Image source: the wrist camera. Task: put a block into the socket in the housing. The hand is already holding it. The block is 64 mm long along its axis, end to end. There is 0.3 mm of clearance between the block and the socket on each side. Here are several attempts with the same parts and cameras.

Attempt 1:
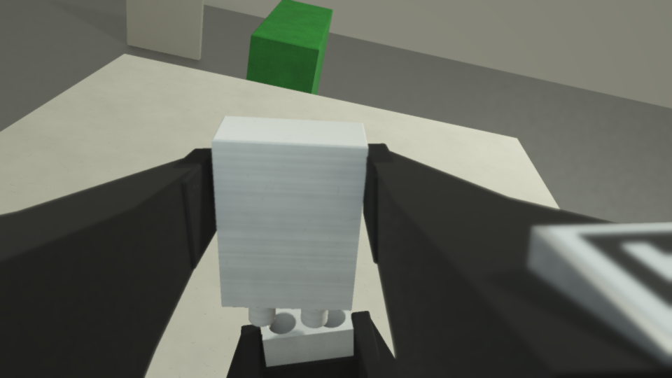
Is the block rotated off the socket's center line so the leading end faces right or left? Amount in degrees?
left, 5 degrees

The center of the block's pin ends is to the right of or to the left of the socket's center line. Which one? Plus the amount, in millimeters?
left, 6 mm

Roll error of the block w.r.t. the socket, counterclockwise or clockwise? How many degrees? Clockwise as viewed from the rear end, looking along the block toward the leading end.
clockwise, 6 degrees

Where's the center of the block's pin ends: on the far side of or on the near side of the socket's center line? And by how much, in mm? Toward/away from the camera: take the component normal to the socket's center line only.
near side, 3 mm
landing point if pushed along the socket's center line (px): (289, 329)

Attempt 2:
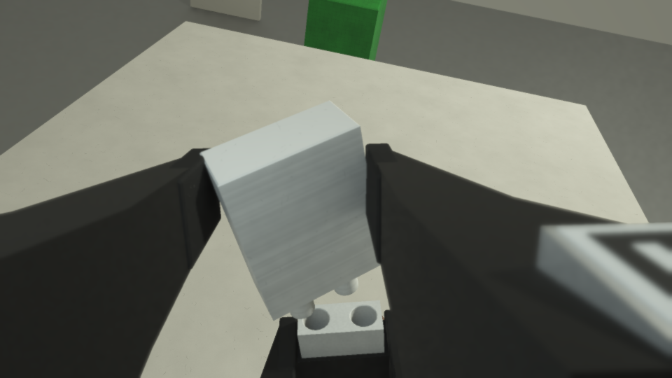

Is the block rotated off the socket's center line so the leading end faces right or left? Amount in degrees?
right, 6 degrees

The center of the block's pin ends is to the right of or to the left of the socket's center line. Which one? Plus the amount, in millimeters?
left, 4 mm

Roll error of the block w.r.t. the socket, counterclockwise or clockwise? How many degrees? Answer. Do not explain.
counterclockwise, 25 degrees
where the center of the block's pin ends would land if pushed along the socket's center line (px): (327, 318)

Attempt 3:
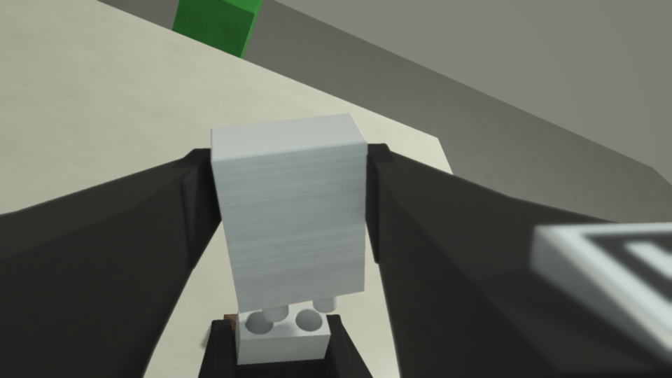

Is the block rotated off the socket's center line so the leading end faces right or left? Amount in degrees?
right, 12 degrees

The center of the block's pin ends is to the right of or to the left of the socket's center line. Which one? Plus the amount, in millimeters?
right, 5 mm

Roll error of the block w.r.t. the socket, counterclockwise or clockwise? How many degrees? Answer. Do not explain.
0 degrees

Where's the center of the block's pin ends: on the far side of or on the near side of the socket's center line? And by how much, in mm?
far side, 2 mm
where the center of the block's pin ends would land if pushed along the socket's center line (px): (298, 318)

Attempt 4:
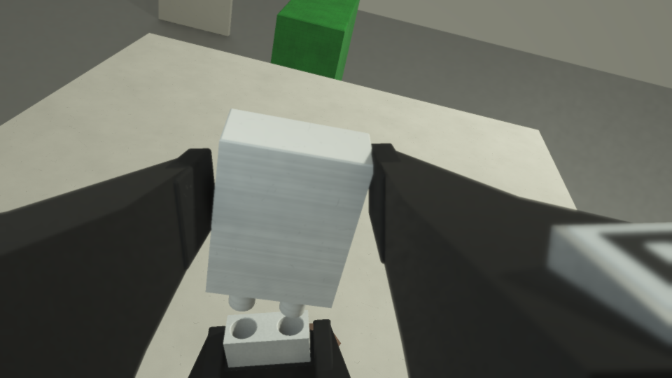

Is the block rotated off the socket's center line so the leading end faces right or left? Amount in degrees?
left, 13 degrees

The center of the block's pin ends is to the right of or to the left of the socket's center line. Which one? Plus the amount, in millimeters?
right, 1 mm

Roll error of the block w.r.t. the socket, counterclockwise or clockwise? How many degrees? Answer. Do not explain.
clockwise, 3 degrees

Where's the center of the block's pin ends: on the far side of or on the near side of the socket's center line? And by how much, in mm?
near side, 5 mm
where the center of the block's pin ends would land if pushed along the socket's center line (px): (271, 336)

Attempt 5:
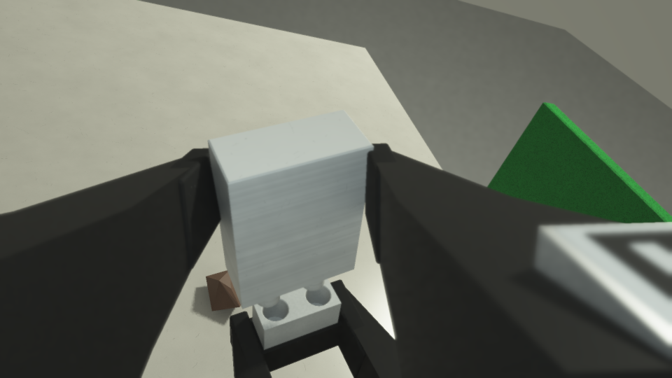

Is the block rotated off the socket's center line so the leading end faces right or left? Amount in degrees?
right, 2 degrees

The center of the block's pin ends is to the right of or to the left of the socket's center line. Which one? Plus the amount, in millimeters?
left, 3 mm

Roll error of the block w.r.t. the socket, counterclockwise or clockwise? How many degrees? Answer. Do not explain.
0 degrees

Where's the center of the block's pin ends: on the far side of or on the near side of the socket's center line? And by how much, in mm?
near side, 1 mm
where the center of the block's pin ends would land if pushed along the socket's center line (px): (289, 304)

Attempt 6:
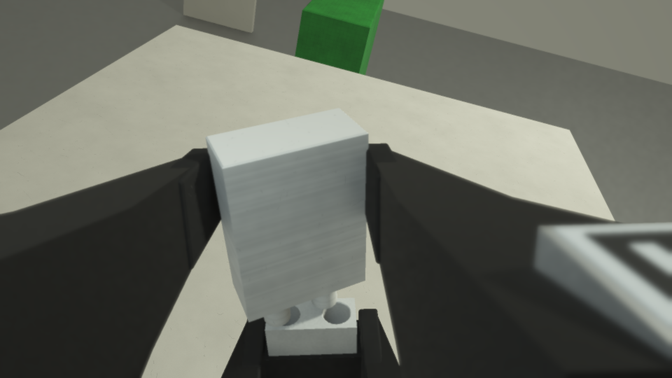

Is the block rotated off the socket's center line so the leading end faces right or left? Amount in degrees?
0 degrees

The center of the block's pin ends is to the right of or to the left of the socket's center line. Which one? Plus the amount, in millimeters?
left, 3 mm

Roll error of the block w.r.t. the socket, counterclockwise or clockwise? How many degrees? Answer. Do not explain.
counterclockwise, 24 degrees

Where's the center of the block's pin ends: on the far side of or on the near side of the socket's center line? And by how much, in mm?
far side, 1 mm
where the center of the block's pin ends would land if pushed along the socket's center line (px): (301, 311)
